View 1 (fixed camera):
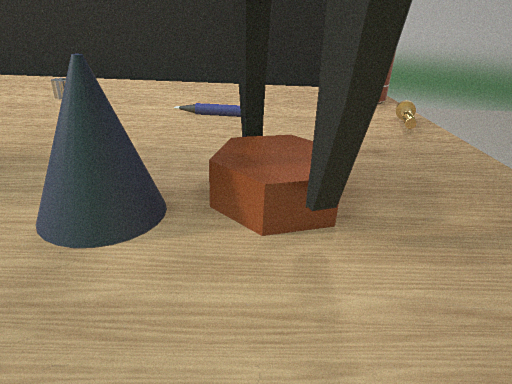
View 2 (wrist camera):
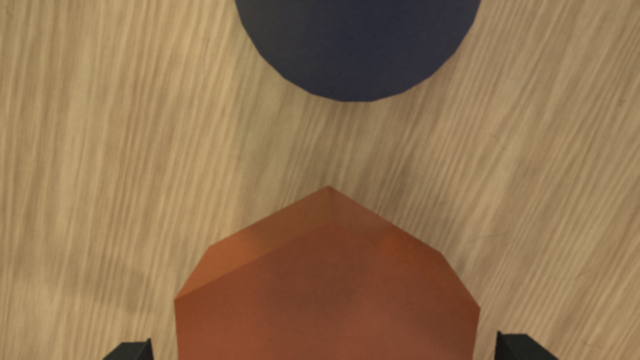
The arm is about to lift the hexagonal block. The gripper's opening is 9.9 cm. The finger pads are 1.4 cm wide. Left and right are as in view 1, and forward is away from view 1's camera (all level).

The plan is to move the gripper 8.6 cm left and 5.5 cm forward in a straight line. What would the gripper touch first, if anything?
The hexagonal block
